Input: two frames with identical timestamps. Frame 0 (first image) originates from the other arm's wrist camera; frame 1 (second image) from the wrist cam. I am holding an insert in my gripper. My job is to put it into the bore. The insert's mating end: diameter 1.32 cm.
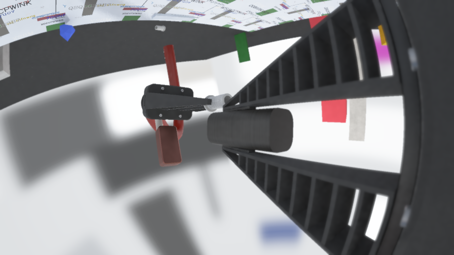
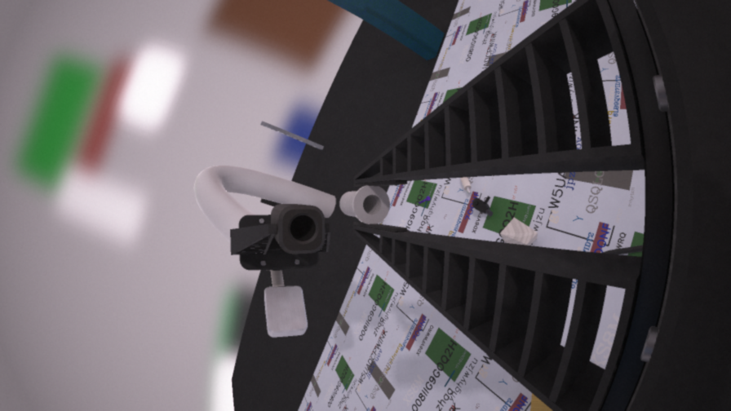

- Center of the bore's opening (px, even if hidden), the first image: (219, 127)
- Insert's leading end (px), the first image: (227, 100)
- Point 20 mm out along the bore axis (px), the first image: (206, 127)
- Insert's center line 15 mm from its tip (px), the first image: (218, 102)
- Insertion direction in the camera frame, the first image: [0.64, 0.02, -0.77]
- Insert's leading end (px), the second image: (351, 203)
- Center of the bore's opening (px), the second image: (303, 228)
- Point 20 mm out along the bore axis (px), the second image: (311, 232)
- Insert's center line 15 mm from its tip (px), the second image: (361, 204)
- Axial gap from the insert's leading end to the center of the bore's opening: 0.0058 m
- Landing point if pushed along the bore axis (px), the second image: (347, 203)
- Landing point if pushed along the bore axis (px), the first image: (232, 99)
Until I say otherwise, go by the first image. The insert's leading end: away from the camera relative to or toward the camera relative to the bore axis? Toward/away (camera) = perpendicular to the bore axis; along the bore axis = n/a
Away
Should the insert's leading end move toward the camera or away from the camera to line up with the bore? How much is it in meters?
0.0161 m toward
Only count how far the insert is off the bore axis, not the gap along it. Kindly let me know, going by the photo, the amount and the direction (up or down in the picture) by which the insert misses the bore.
Up, 23.4 mm
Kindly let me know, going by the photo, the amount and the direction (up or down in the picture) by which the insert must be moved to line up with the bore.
Down, 23.4 mm
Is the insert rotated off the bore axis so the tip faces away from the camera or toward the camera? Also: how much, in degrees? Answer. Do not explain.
0°
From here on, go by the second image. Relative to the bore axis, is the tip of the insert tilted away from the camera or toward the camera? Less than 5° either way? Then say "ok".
ok
